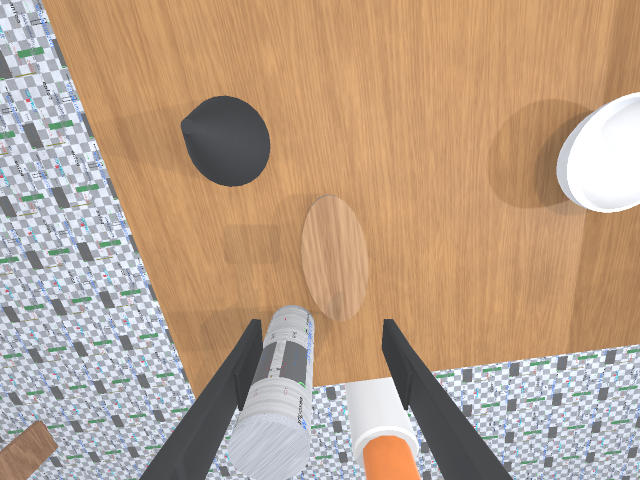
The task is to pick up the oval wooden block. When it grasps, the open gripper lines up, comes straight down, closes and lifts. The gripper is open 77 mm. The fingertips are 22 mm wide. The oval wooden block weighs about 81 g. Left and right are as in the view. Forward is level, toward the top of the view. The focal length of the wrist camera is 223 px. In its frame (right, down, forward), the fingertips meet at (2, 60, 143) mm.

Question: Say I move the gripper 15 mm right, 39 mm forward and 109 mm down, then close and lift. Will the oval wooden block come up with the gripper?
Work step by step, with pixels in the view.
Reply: Open fingertips: (299, 235) and (371, 235)
Their height above the table: 6 mm
Way in: clear.
The fingers overlap it by 12 mm from their tips.
Width at the pads: 66 mm
Once gripped, the pads press on it about 10° from head-on.
Weight: about 81 g
Center of mass: (335, 260), 28 mm horizontally from the middle of where it's gripped
The pads can hold that.
Answer: Yes

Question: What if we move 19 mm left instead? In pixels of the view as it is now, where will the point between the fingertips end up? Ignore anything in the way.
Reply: (293, 334)

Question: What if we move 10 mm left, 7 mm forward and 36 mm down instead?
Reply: (309, 296)

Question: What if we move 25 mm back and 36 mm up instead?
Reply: (323, 423)

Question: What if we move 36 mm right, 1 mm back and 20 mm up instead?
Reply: (387, 360)

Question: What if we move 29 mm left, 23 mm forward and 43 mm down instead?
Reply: (285, 273)

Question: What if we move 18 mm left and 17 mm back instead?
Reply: (294, 356)

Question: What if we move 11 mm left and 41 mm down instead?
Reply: (307, 300)

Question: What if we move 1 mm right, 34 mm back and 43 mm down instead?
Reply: (323, 334)
